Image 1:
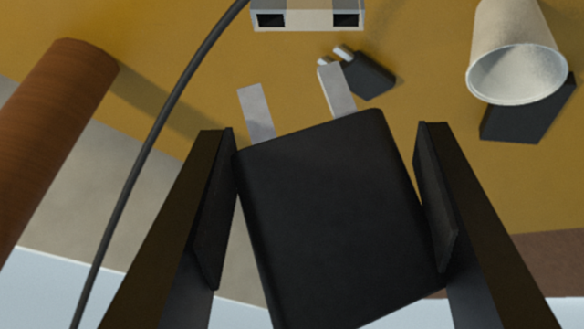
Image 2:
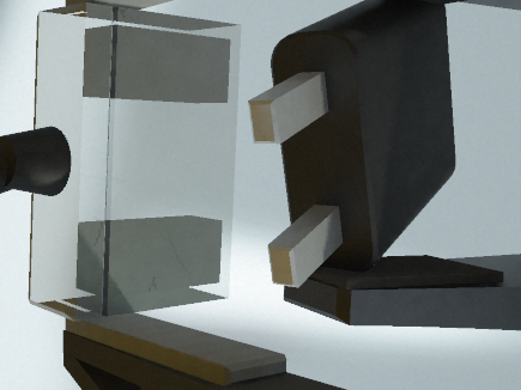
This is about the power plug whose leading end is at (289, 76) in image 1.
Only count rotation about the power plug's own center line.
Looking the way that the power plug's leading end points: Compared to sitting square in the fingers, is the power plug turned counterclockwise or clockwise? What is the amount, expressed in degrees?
clockwise, 2°

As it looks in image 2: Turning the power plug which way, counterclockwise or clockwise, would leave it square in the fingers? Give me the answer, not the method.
clockwise
